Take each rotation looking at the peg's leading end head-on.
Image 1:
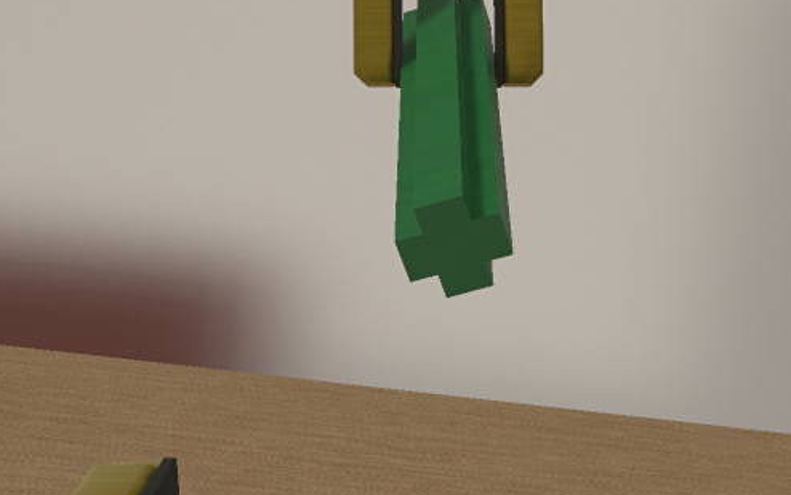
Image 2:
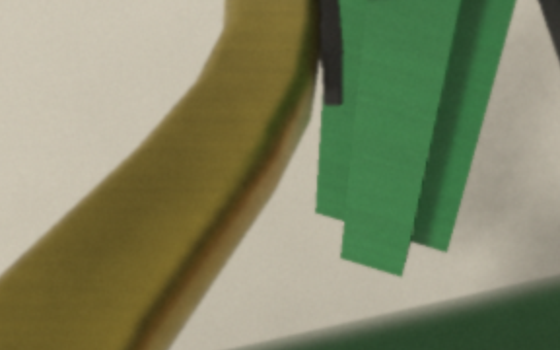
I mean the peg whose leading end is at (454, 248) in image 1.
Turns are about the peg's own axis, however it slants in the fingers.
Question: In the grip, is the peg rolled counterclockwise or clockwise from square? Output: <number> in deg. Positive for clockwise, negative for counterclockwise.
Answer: -17
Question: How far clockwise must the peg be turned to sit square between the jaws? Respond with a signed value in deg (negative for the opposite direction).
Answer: 17
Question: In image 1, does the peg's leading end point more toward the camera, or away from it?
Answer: toward
